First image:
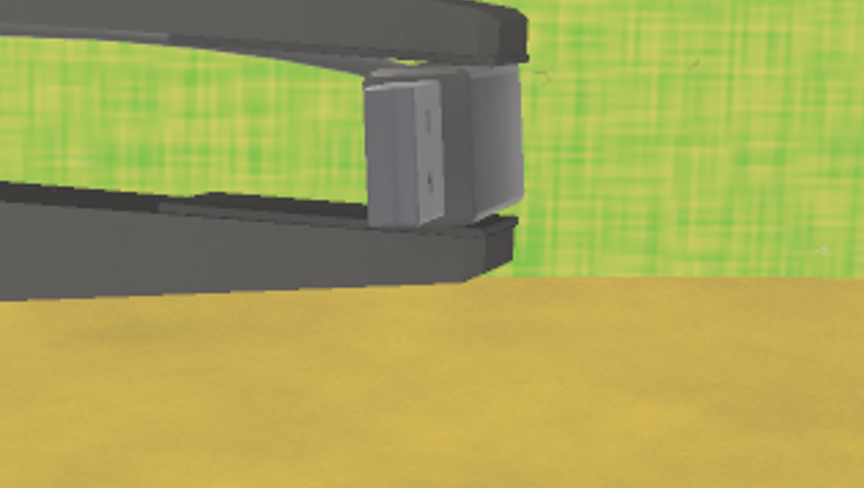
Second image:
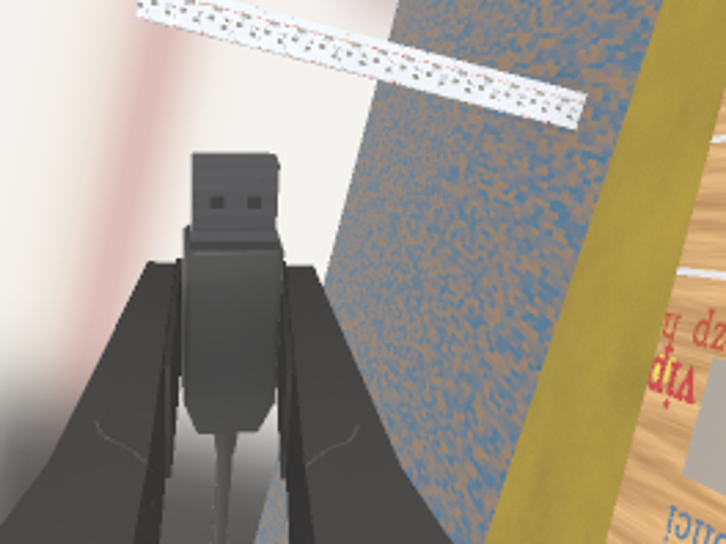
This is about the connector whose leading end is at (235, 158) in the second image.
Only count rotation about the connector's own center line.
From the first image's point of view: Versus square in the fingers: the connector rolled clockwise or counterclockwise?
Counterclockwise

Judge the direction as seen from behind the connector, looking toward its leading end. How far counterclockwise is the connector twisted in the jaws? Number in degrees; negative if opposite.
-6.0
